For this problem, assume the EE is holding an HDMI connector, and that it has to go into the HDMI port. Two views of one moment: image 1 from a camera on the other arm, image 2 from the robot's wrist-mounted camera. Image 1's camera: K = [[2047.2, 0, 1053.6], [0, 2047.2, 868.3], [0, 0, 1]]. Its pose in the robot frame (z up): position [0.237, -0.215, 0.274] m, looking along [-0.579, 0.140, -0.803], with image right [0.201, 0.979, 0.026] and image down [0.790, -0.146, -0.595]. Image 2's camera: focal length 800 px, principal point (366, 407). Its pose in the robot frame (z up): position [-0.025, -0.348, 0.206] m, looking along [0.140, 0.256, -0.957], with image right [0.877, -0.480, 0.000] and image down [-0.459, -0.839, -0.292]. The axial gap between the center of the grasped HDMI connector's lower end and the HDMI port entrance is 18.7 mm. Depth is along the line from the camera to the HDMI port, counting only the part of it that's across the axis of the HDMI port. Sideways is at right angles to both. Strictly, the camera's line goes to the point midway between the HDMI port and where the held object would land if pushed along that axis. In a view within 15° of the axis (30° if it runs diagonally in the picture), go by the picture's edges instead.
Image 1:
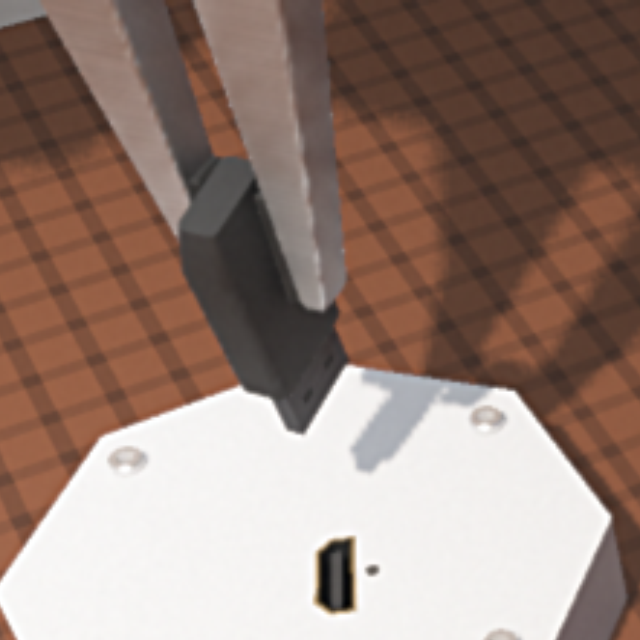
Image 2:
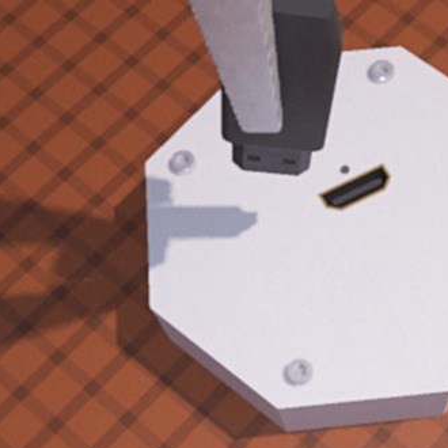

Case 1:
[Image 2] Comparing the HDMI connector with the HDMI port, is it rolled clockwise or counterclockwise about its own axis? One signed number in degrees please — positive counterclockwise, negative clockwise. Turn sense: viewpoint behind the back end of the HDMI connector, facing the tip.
-28.7
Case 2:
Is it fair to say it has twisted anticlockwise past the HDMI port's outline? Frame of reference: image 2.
No
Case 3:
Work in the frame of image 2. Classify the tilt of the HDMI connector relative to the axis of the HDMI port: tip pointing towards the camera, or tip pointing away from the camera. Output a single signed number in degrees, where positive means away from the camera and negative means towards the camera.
-1.1
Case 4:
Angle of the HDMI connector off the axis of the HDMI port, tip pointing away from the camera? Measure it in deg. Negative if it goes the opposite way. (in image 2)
-1.1
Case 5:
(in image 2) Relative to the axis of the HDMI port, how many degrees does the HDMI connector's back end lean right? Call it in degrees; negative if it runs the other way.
9.8
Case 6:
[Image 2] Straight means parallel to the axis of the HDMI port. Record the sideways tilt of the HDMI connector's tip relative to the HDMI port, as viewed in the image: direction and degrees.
Left, 9.8°
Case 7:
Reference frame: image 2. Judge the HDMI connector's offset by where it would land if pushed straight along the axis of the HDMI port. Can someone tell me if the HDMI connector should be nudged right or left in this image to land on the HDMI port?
It should be nudged right.
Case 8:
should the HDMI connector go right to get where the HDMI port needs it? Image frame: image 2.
yes
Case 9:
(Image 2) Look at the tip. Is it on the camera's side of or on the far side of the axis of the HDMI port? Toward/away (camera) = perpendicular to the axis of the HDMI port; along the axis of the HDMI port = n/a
Camera's side
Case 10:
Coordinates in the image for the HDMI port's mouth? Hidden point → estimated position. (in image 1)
(335, 575)
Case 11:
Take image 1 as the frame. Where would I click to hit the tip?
(313, 394)
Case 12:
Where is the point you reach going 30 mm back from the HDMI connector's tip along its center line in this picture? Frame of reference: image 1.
(239, 238)
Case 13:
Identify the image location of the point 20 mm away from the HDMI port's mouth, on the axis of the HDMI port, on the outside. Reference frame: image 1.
(297, 469)
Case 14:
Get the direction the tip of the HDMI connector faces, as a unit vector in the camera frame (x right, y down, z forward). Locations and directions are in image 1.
[-0.01, 0.45, 0.89]
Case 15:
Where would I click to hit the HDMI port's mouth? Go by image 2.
(357, 189)
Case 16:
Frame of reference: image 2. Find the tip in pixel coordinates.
(270, 163)
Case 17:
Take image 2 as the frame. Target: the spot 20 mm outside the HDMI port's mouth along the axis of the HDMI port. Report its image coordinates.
(355, 128)
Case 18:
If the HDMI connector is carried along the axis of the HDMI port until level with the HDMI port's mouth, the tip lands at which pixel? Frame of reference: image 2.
(281, 217)
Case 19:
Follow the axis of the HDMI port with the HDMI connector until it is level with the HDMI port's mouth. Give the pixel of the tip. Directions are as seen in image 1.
(346, 494)
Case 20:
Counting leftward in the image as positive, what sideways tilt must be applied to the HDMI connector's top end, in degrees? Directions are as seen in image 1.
-4.7°
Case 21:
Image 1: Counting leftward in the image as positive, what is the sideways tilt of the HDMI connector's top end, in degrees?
4.7°
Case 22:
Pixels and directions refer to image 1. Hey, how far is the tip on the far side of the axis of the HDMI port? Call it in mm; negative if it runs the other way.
15.8
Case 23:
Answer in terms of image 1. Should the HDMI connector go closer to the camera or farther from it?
Closer
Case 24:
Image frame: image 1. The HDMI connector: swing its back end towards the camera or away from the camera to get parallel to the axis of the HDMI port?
Away
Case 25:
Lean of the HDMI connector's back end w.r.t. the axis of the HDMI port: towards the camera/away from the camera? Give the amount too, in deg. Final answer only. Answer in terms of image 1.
Towards, 8.7 deg
